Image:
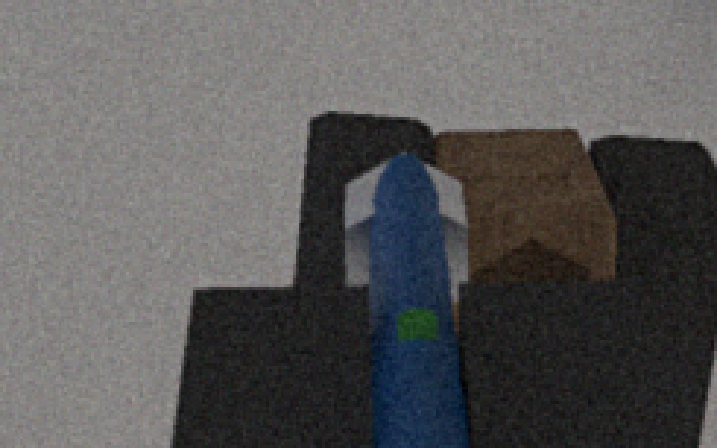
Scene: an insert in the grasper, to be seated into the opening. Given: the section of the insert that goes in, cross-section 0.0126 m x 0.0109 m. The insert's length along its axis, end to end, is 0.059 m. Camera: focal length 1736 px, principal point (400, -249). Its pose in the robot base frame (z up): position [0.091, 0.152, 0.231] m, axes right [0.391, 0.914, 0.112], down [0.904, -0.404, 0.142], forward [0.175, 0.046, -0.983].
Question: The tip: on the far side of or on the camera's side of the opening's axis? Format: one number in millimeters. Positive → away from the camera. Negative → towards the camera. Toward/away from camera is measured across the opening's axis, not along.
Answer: -12

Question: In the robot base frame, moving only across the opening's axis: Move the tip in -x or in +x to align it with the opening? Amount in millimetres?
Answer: 14 mm +x

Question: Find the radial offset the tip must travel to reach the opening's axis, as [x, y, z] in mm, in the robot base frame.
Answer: [14.0, 7.5, 0.8]

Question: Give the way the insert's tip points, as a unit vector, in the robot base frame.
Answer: [0.03, 0.08, -1.00]

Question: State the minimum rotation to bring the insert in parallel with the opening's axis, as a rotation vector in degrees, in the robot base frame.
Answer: [-1, 0, 0]

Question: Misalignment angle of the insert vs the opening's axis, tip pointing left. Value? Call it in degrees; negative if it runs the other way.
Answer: -1

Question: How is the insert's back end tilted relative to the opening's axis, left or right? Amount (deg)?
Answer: 1° left

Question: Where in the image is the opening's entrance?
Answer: (531, 304)

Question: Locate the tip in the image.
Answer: (403, 212)

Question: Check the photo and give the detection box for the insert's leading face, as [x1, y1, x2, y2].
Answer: [349, 156, 458, 268]

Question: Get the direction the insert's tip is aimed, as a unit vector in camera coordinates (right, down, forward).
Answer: [-0.02, -0.15, 0.99]

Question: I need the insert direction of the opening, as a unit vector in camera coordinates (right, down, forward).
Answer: [-0.05, -0.14, 0.99]

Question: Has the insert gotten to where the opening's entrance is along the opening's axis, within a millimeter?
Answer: Yes

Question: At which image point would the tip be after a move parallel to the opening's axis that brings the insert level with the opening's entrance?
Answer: (403, 209)

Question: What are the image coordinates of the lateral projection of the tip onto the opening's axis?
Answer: (532, 307)

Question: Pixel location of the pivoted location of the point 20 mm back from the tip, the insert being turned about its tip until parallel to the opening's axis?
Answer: (415, 309)
